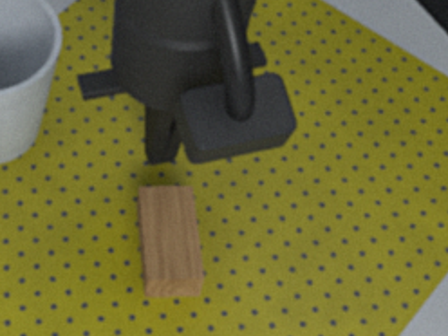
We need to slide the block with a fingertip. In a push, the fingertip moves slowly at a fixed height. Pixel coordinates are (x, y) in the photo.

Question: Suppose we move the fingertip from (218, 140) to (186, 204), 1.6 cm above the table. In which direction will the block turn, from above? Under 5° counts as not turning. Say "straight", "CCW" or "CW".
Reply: straight
